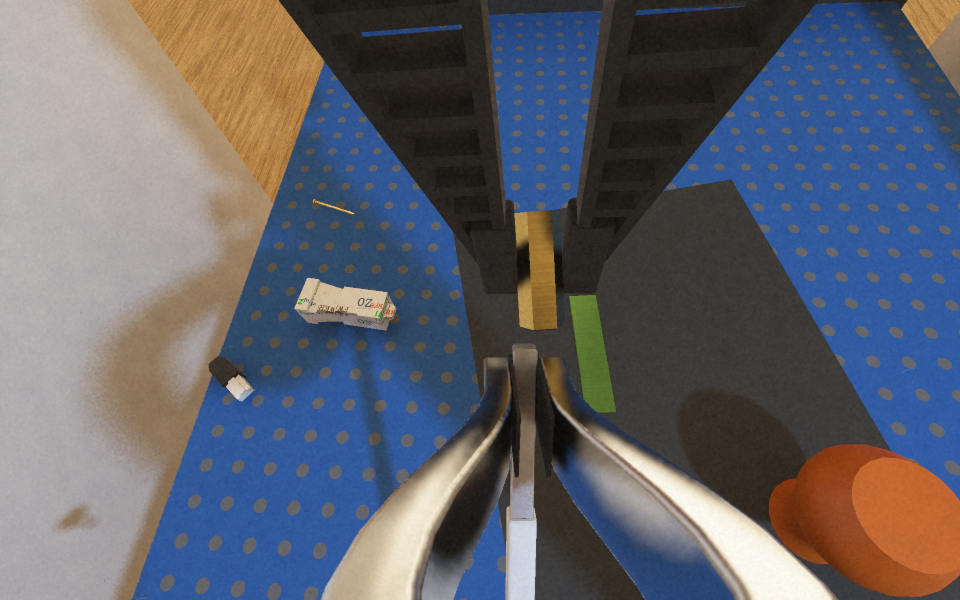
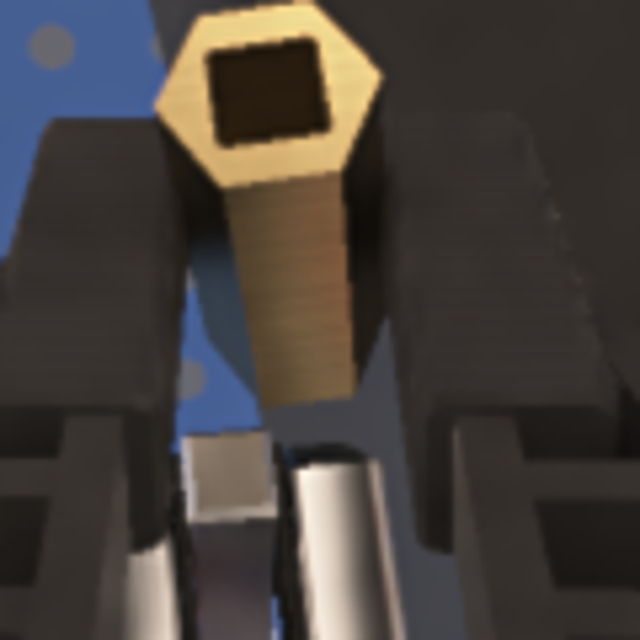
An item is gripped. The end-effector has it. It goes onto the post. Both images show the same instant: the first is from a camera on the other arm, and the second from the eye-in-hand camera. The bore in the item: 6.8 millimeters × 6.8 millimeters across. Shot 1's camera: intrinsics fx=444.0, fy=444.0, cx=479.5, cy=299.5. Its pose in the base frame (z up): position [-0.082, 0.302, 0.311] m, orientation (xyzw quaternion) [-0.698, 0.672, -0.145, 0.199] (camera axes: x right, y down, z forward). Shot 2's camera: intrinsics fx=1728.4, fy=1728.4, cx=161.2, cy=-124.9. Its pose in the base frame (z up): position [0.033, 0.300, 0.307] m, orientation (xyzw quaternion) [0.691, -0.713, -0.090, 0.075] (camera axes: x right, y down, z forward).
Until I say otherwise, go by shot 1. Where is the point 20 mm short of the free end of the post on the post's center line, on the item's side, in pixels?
(526, 272)
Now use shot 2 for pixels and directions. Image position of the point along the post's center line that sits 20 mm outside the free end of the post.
(227, 353)
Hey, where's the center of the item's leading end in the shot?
(297, 327)
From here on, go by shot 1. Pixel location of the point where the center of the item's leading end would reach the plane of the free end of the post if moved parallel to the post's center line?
(542, 338)
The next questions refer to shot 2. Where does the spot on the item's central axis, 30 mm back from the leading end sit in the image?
(270, 111)
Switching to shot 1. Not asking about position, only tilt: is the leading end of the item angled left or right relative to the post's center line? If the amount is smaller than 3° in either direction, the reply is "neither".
right
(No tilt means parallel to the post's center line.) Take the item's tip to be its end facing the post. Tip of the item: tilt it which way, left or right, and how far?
4.4° to the left
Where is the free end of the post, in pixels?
(524, 346)
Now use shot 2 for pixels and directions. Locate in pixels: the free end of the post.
(229, 471)
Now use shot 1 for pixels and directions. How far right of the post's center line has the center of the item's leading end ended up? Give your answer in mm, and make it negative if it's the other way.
4.8
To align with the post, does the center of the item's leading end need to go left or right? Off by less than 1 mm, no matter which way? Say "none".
left
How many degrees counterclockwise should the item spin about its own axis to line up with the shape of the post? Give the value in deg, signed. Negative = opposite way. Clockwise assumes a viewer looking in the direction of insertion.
-1.2
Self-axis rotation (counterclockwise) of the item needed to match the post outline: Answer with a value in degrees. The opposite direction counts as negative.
-1.2
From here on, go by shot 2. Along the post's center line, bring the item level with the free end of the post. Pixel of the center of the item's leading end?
(296, 349)
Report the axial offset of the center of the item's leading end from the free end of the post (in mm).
3.8 mm
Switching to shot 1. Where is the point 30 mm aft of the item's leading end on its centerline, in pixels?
(537, 220)
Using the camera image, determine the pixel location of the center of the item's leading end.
(542, 325)
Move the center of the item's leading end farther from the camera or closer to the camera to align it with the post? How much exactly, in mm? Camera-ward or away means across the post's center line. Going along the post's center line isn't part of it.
closer, 9.1 mm
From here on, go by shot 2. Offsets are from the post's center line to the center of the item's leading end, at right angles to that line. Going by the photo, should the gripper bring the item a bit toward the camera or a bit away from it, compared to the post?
A bit toward the camera, 9.2 mm.
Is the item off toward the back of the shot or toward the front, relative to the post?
Toward the back
